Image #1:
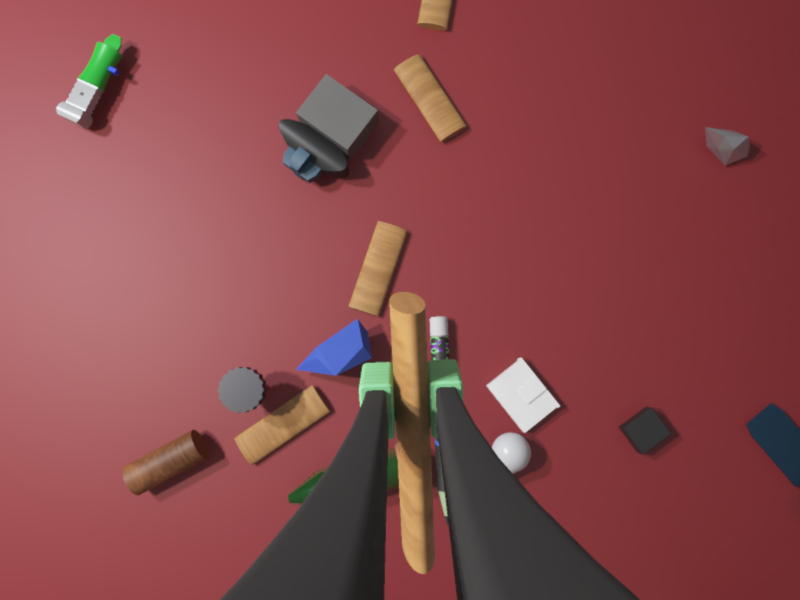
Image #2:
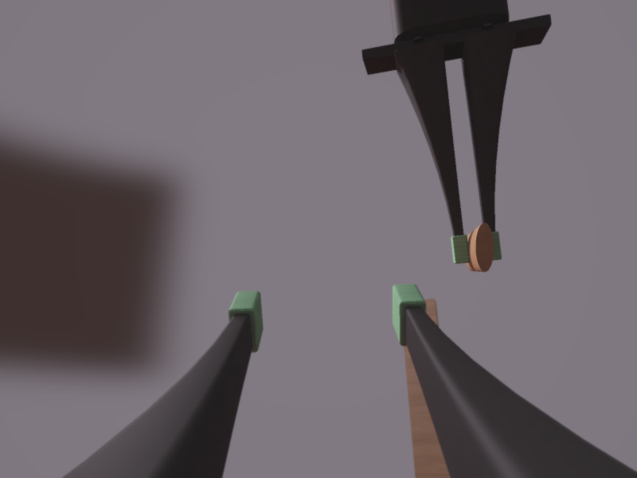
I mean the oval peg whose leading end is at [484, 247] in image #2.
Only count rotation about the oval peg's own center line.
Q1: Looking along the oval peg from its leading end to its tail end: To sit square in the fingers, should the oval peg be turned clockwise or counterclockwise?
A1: counterclockwise
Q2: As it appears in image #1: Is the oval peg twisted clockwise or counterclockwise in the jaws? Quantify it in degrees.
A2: counterclockwise, 6.1°
